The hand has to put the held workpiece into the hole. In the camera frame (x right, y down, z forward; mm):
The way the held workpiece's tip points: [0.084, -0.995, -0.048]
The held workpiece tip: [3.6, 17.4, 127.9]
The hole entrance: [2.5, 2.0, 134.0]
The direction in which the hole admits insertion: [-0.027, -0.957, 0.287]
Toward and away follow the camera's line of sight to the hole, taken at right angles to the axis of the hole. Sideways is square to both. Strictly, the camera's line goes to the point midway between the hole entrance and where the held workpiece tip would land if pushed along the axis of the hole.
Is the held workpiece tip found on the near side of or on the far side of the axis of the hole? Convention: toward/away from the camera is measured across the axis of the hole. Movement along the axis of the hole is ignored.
Near side

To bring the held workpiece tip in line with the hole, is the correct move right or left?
Left

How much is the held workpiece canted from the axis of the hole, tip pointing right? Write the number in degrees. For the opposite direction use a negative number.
+7

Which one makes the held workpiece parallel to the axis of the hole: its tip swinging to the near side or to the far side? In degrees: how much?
Far side, 19 degrees
